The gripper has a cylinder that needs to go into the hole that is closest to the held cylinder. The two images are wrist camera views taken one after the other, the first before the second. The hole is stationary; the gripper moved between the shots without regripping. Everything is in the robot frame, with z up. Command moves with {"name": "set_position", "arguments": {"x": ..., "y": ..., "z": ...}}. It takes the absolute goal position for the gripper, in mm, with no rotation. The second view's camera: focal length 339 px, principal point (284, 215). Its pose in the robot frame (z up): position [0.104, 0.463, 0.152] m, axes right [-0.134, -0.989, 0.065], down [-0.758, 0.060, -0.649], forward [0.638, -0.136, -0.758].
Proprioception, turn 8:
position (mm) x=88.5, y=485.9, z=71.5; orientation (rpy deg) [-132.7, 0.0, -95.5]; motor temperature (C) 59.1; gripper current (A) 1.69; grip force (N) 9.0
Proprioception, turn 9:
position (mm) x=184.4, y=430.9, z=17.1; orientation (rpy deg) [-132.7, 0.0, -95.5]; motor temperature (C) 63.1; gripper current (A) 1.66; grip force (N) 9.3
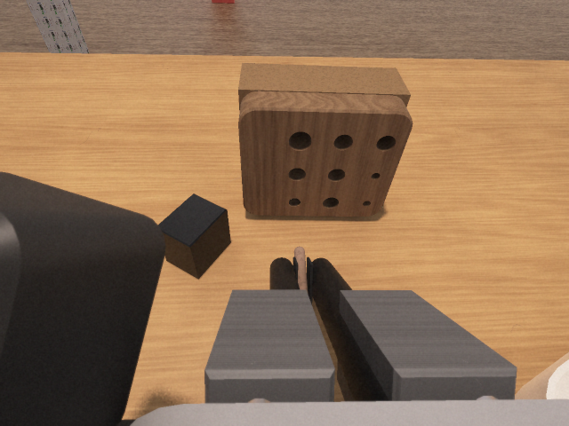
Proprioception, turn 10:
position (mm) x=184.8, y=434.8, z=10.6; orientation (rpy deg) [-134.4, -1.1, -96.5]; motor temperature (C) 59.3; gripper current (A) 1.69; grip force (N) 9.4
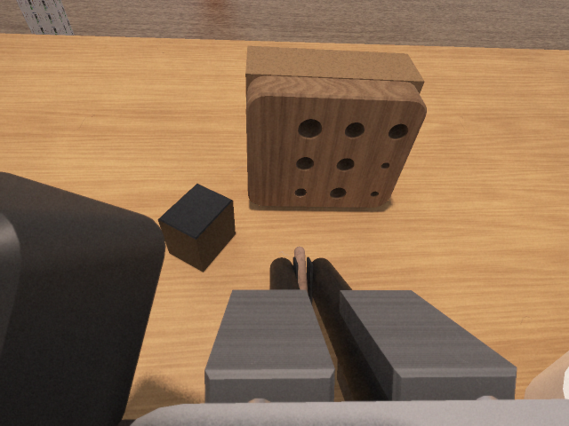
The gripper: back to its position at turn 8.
{"name": "set_position", "arguments": {"x": 88.5, "y": 485.9, "z": 71.5}}
